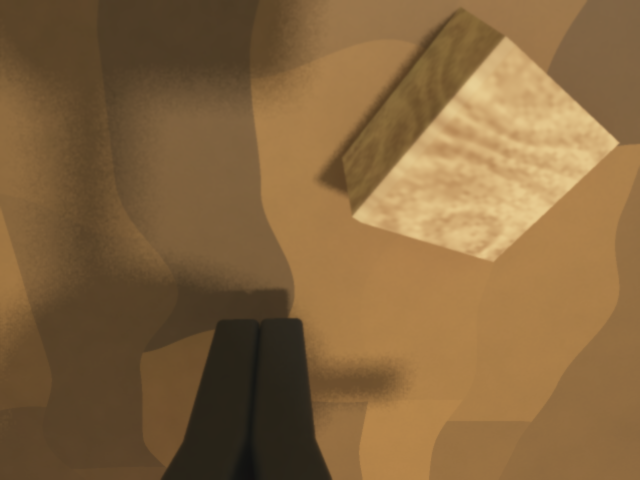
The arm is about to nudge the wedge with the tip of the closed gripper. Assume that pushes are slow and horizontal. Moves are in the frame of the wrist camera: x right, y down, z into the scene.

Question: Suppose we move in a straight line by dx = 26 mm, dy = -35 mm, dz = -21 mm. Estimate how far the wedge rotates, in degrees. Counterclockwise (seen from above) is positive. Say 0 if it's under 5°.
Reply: -22

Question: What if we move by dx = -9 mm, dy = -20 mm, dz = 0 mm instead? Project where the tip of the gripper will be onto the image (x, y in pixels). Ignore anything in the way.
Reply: (223, 268)

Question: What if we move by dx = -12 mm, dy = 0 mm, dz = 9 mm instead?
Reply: (218, 350)
